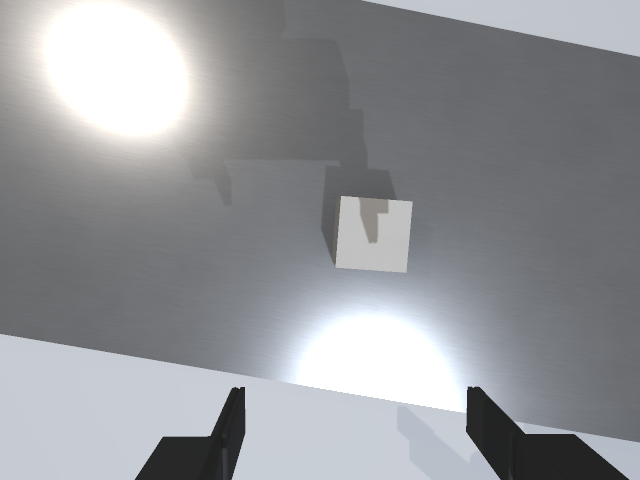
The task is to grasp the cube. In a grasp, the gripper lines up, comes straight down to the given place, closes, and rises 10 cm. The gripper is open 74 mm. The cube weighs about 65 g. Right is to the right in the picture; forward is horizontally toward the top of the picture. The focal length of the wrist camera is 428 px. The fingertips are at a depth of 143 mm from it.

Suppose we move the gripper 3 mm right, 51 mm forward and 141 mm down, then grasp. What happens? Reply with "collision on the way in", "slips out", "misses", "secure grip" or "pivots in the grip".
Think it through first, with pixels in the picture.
Open fingertips: (281, 235) and (394, 235)
Their height above the table: 9 mm
Way in: a finger hits the cube at (407, 225).
Answer: collision on the way in

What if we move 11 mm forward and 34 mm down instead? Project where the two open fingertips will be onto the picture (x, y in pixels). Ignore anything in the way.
(257, 346) and (436, 346)

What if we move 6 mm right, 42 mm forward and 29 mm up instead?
(251, 303) and (533, 303)

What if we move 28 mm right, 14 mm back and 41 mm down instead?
(324, 397) and (493, 396)

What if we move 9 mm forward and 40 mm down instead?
(259, 347) and (432, 346)
